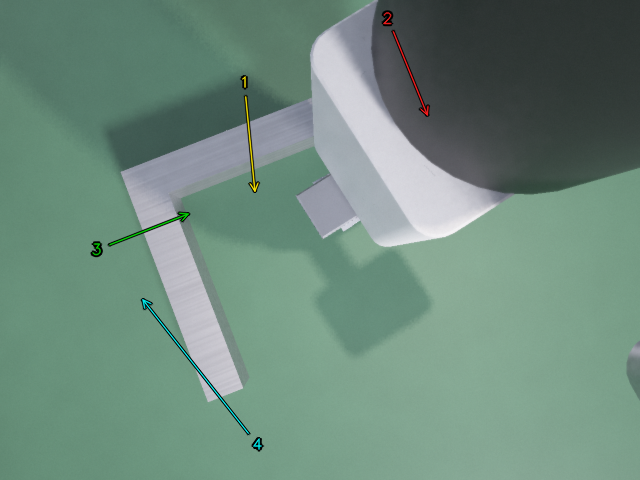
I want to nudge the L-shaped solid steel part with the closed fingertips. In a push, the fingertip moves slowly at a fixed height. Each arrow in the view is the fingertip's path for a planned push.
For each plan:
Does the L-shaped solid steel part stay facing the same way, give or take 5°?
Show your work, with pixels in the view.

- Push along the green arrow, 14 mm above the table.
Center of mass: (250, 194)
Path: (109, 244) to (188, 214)
Looking along the push, its line passes 1 mm left of the center of mass.
That leaves almost no lever to turn it.
Answer: Yes
